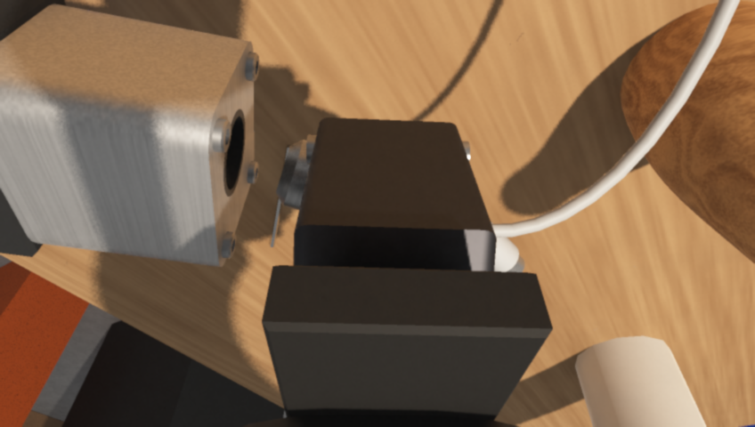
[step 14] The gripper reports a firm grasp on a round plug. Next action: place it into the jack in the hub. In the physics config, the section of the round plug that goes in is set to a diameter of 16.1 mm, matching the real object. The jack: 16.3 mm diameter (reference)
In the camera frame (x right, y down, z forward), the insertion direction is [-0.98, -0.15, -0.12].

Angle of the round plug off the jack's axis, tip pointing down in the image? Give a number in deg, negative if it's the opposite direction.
-8
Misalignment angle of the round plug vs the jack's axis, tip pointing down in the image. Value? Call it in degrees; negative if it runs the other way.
-8
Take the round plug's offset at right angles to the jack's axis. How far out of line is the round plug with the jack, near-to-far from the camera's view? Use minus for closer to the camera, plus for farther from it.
+4 mm
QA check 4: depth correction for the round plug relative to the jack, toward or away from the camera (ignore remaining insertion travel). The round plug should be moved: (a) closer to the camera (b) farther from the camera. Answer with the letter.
a
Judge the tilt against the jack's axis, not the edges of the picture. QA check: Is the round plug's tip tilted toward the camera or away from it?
The tip is tilted 5° toward the camera.
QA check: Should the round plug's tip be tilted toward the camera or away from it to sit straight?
The tip should be tilted 5° away from the camera.
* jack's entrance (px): (235, 153)
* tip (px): (282, 169)
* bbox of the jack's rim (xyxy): [225, 116, 243, 189]
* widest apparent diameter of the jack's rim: 74 px
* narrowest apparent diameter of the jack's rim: 15 px
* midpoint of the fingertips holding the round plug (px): (377, 192)
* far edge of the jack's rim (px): (242, 154)
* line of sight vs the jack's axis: 79°
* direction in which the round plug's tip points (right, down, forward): [-0.93, -0.28, -0.22]
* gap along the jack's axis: 10 mm
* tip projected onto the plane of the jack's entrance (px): (237, 162)
